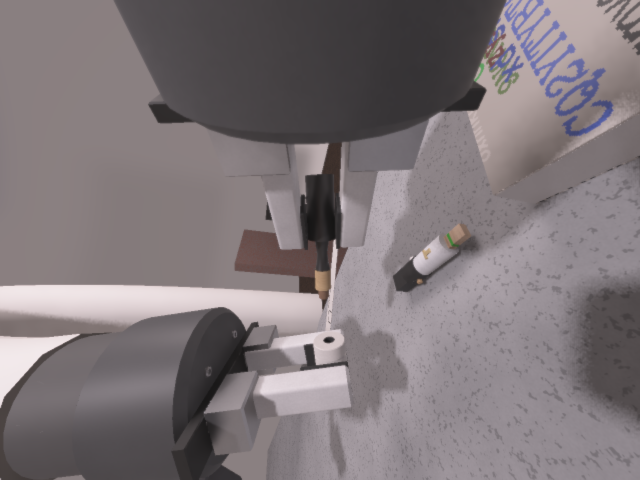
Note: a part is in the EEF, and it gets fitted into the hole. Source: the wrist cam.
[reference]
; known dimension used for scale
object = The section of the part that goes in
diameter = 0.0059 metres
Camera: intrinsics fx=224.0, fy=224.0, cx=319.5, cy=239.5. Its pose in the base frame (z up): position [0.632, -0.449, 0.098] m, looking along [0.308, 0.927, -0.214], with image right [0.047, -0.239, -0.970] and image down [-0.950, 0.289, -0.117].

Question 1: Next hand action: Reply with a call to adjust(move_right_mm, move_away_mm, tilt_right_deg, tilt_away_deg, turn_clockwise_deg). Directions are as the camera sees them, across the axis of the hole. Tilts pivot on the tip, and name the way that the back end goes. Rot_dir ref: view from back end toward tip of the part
adjust(0.0, -3.5, -4, 4, 0)
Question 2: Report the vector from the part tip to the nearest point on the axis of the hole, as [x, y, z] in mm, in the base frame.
[-1.5, -3.1, 0.6]
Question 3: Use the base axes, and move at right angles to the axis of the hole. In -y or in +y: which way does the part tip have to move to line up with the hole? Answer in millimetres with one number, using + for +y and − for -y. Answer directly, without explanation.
-3
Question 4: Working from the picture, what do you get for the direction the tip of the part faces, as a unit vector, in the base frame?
[-0.87, 0.46, -0.19]
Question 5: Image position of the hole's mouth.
x=328, y=339
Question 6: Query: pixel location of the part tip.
x=323, y=297
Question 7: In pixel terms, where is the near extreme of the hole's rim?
x=329, y=343
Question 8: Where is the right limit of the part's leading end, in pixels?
x=328, y=297
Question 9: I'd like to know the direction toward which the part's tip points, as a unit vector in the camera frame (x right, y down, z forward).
[0.04, 0.98, 0.20]
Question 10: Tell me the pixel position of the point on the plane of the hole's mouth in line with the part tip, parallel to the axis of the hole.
x=328, y=336
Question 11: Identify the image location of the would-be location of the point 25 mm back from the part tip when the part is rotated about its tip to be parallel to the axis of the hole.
x=318, y=255
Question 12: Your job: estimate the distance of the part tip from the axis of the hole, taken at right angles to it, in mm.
4 mm
